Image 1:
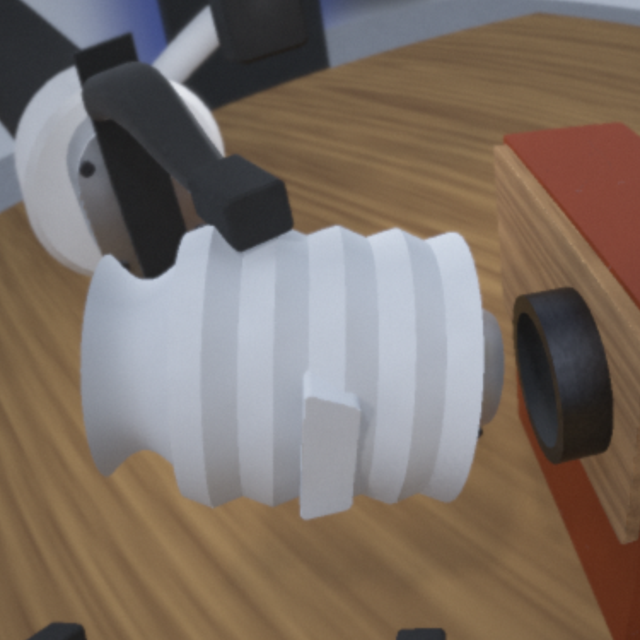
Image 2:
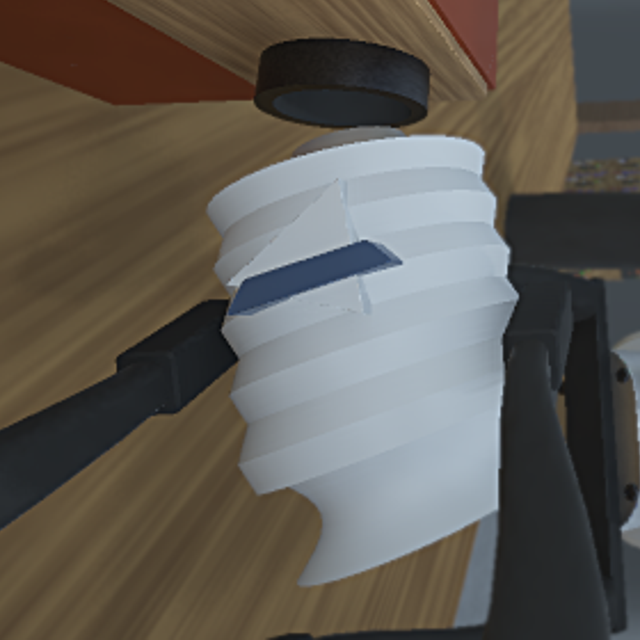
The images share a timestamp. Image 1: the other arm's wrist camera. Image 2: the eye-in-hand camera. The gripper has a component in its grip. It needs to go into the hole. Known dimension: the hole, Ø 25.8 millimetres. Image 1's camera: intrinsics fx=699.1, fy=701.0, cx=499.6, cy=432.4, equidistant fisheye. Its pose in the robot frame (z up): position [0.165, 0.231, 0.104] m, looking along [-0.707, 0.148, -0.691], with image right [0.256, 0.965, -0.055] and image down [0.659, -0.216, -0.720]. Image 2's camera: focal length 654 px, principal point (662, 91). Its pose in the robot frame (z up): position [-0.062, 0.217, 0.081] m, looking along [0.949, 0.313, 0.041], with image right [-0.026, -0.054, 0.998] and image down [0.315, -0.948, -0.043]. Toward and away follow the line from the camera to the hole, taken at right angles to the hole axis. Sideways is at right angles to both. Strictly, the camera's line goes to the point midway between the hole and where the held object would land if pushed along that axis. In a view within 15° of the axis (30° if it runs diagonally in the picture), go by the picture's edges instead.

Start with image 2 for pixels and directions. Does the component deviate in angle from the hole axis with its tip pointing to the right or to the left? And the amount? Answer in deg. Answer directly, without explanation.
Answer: left, 14°

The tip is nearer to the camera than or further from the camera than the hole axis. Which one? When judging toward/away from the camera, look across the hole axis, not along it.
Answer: nearer

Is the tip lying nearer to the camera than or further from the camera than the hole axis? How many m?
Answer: nearer, 0.0037 m

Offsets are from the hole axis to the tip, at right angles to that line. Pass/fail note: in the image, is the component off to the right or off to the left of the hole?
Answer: Off to the right

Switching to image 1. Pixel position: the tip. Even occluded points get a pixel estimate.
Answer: (485, 368)

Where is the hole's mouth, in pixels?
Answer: (535, 380)

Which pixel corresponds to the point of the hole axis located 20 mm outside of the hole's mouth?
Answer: (431, 402)

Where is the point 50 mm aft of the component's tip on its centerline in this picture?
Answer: (208, 365)

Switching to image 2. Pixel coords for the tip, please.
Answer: (350, 147)

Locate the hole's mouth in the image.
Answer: (345, 109)

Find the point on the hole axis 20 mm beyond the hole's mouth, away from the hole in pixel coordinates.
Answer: (335, 207)

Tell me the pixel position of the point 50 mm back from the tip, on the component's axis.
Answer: (402, 410)

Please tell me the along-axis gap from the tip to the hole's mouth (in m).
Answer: 0.0088 m

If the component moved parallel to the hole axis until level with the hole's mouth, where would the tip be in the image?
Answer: (354, 105)

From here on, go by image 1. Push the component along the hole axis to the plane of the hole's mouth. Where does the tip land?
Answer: (531, 358)

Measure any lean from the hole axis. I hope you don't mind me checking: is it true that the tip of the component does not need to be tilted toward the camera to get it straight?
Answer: No

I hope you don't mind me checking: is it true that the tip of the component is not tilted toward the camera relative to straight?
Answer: Yes
